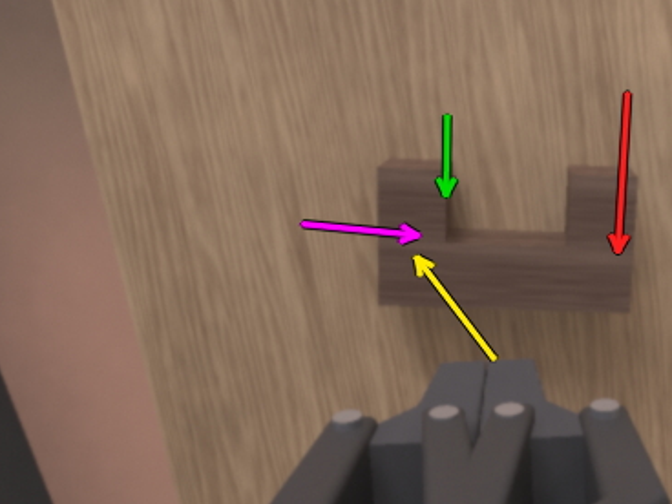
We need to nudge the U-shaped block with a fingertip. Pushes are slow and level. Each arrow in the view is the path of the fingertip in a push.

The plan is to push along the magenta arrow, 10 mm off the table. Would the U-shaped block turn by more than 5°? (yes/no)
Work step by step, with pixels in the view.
The push goes from [303, 224] to [416, 235].
In the view, it goes mostly right.
The center of mass is at [507, 244].
The push's line passes through the center of mass.
Pushing right, through the center of mass, slides it with almost no turn.
Answer: no
